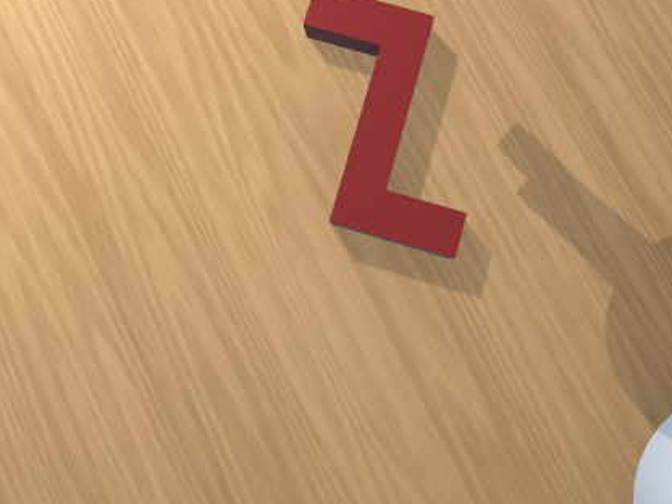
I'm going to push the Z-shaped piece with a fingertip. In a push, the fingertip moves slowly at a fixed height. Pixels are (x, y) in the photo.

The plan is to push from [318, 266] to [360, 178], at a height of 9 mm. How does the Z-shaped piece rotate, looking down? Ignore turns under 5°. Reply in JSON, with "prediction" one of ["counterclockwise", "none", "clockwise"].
{"prediction": "none"}
